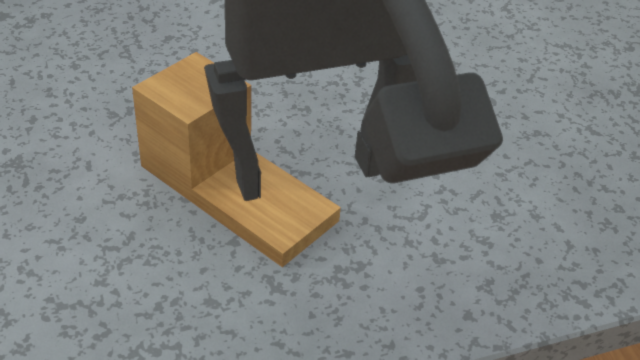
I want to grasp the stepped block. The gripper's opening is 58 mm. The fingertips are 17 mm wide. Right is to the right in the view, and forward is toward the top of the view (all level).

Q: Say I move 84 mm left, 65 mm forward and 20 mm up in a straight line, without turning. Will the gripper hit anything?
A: No
